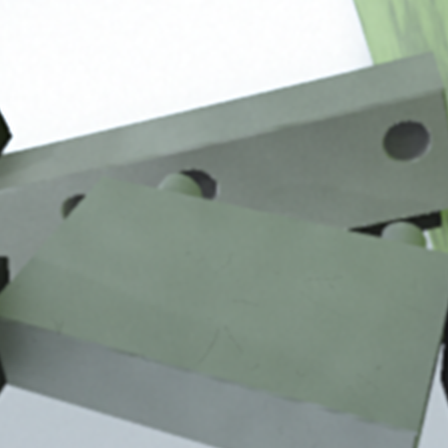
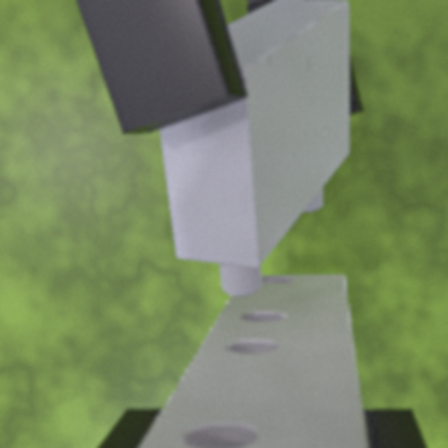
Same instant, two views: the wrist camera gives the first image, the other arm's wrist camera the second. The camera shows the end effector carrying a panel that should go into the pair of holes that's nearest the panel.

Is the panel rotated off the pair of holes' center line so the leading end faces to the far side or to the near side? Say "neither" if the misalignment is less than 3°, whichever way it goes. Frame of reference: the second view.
far side

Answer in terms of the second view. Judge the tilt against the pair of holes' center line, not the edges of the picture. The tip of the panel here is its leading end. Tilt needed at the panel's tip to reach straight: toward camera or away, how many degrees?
Toward, 17.7°

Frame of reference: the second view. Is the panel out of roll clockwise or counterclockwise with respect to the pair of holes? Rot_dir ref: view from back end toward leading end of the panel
clockwise

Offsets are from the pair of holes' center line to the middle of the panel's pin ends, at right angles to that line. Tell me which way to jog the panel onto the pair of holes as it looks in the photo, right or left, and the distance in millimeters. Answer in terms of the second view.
Left, 1.9 millimeters

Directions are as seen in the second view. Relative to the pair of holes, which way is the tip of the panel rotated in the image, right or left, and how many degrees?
Right, 2.3 degrees

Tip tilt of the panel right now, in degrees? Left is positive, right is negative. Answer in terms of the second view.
-2.3°

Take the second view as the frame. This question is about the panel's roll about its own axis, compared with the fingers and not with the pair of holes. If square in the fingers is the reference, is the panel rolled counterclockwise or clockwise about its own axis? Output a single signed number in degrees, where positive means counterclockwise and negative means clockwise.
0.6

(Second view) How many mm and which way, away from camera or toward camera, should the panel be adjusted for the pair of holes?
2.3 mm away from the camera.
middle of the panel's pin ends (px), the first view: (290, 212)
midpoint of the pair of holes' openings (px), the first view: (298, 166)
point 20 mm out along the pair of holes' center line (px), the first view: (298, 224)
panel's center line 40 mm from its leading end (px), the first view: (208, 370)
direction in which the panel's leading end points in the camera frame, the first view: [0.31, -0.57, 0.76]
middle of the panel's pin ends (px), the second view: (277, 243)
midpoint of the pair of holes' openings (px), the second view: (270, 296)
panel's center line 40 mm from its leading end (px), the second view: (267, 63)
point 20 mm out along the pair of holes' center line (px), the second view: (268, 210)
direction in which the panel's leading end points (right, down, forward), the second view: [0.02, 0.84, 0.54]
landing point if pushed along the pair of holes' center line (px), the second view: (278, 297)
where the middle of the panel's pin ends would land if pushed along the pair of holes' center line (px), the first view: (291, 176)

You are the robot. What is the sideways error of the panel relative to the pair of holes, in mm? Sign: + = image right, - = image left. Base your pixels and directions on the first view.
-1.5 mm
